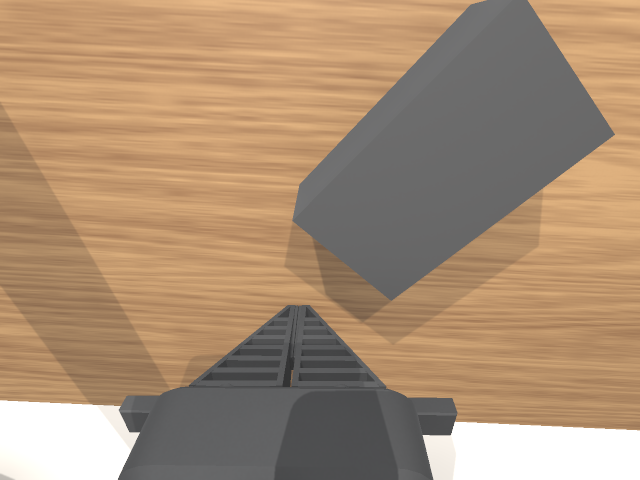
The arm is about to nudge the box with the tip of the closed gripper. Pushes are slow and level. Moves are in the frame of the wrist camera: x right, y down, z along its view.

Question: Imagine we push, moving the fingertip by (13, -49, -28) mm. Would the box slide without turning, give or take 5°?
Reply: No.
